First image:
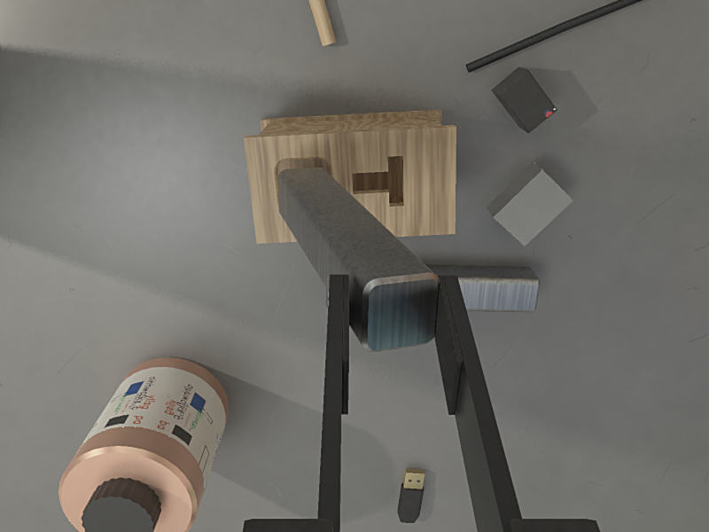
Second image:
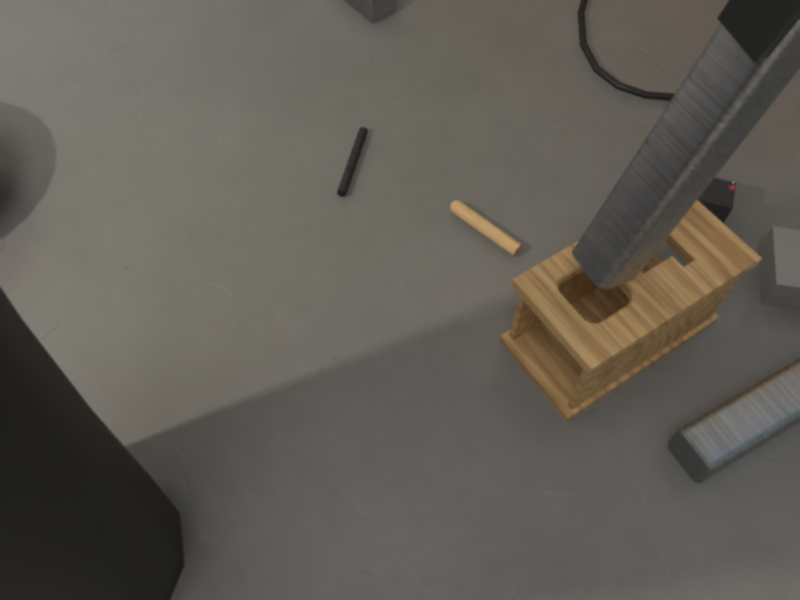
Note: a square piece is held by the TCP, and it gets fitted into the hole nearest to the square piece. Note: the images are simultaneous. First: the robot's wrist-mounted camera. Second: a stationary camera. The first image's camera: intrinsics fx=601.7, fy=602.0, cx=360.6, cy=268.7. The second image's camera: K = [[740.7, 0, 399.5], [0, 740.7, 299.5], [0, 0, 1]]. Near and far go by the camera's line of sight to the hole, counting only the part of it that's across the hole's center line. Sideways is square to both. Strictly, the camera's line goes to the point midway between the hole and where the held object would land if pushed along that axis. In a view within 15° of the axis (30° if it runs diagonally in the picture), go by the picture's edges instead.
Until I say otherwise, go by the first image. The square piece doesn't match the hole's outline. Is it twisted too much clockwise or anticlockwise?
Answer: clockwise
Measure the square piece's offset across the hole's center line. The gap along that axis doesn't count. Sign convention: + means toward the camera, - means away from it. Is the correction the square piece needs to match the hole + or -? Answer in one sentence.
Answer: The correction is -.
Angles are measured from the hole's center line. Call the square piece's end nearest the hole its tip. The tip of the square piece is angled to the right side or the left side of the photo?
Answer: It is angled to the left side.
